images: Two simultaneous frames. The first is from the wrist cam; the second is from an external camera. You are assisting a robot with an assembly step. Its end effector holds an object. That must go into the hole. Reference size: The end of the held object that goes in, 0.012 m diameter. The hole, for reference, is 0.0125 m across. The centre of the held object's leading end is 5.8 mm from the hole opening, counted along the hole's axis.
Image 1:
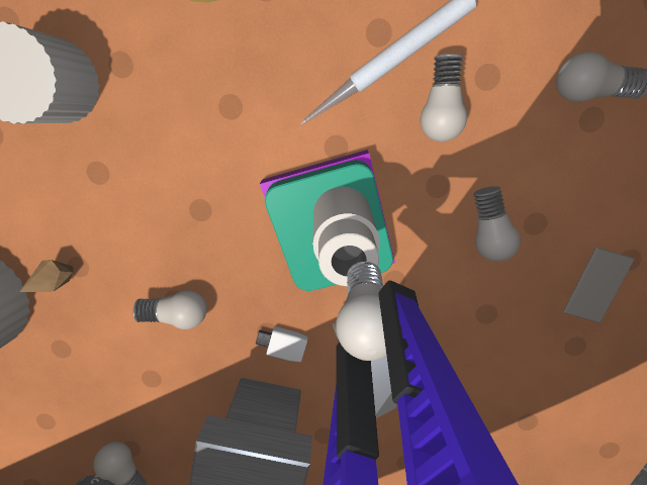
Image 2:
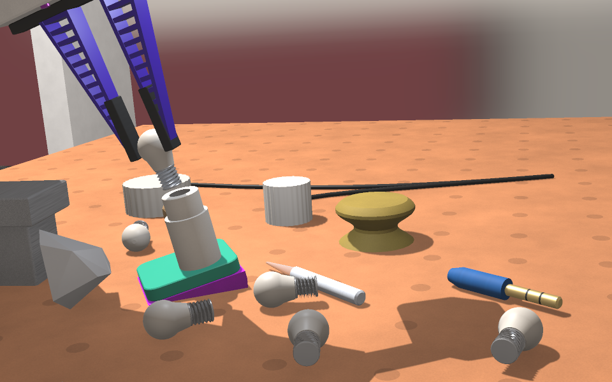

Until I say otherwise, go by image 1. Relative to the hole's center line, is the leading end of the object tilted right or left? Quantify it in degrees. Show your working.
Leading end at (364, 274)
30 mm back along its center line: (370, 340)
If it were straight, that would be at (375, 330)
The difference has a component of 7.0 px left
At about 3.59 px/mm, that's 7.0 / 3.59 = 1.9 mm
Its tail end leans asin(1.9 / 30) = 4° that way, so its leading end points right
Answer: 4° right

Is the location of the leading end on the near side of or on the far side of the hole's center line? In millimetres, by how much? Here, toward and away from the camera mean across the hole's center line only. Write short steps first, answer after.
Image 1: leading end at (364, 274), hole at (348, 261)
Image 2: leading end at (172, 186), hole at (179, 192)
Let g be the gap along the axis, d the offset away from image 1's camera, and s the offset to the right in image 1
s ≈ 4.3 mm
In image 1 it looks 5.2 mm out along the axis: 0.49 g + 0.87 d - 0.03 s = 5.2
In image 2 it looks 4.5 mm out along the axis: 0.97 g - 0.24 s = 4.5
Solving: g = 5.7 mm, d = 2.9 mm
Answer: 2.9 mm to the far side

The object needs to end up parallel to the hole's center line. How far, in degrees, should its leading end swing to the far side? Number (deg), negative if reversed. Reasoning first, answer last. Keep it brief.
If it were straight, the object would be seen about 32° from end-on
It's seen about 38° from end-on
Its tail end leans 38 - 32 = 6° to the far side, so its leading end points to the near side
Answer: 6
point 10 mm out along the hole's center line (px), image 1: (351, 276)
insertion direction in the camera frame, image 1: [-0.02, -0.45, 0.89]
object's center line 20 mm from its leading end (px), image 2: (158, 153)
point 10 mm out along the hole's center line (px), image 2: (174, 176)
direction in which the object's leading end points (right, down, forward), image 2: [0.35, 0.90, 0.24]
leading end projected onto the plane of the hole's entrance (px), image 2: (175, 195)
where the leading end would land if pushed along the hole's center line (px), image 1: (362, 265)
